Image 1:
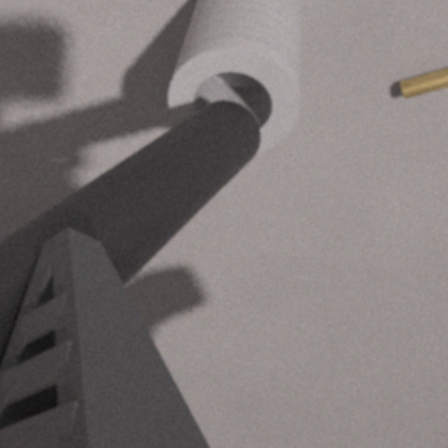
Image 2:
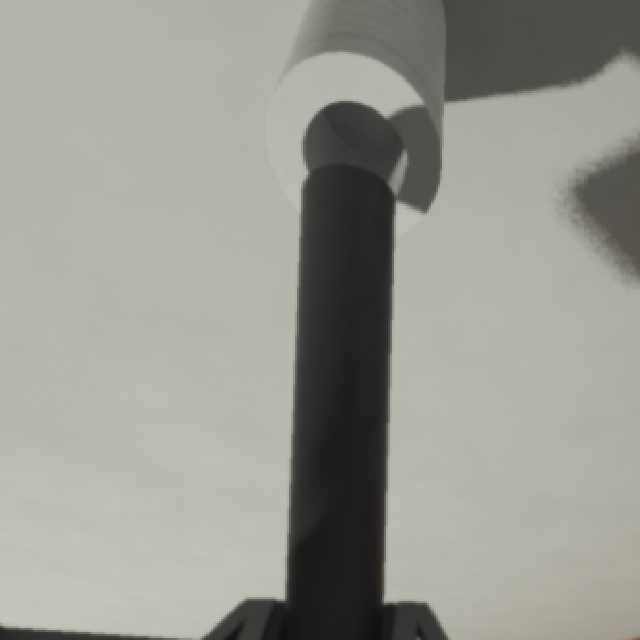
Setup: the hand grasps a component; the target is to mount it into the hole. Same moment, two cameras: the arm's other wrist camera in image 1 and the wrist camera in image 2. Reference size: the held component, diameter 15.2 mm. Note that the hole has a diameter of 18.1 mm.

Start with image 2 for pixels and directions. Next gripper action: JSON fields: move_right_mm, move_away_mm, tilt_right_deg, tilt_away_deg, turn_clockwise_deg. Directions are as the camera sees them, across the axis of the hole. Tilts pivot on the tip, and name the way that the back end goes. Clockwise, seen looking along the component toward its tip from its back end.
{"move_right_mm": -0.1, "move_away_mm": 0.1, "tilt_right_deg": -8, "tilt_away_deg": -23, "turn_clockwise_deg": 0}
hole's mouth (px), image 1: (232, 105)
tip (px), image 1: (227, 133)
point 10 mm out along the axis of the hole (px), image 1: (227, 131)
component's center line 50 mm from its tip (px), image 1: (99, 236)
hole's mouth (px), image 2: (355, 163)
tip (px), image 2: (350, 198)
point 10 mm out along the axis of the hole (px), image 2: (349, 197)
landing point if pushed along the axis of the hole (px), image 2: (356, 162)
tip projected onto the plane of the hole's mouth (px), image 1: (232, 105)
